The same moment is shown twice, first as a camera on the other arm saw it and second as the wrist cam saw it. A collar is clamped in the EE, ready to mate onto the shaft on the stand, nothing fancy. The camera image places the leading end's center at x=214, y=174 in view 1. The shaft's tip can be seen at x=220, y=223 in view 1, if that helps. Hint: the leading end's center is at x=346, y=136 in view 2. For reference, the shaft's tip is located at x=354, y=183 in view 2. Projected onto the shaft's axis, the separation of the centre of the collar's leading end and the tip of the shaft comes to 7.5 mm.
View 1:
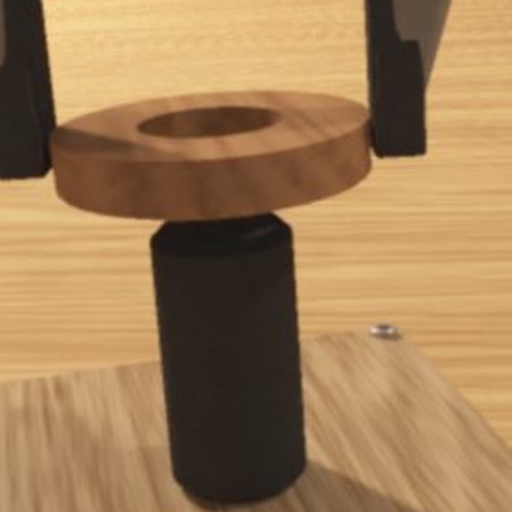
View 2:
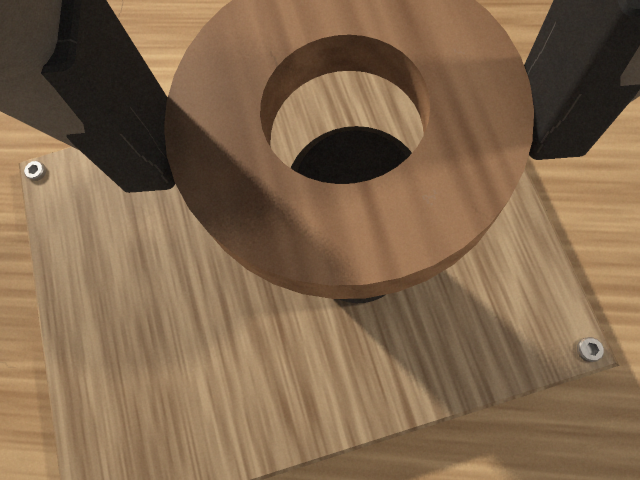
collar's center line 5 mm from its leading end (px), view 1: x=212, y=146
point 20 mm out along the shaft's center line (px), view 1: x=211, y=110
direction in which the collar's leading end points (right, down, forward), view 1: [0.07, 0.96, 0.28]
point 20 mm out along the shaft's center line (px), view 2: x=351, y=127
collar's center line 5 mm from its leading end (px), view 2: x=345, y=121
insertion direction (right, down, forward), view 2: [0.08, 0.30, 0.95]
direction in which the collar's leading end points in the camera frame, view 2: [0.08, 0.30, 0.95]
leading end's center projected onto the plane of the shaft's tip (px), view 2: x=347, y=156
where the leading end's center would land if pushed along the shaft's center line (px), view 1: x=217, y=215
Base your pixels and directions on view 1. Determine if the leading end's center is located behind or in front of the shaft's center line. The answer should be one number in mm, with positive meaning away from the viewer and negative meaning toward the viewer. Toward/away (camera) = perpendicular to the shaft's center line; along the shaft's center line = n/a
5.4
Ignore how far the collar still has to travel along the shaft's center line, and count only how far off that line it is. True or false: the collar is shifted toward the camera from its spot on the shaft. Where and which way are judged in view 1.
False
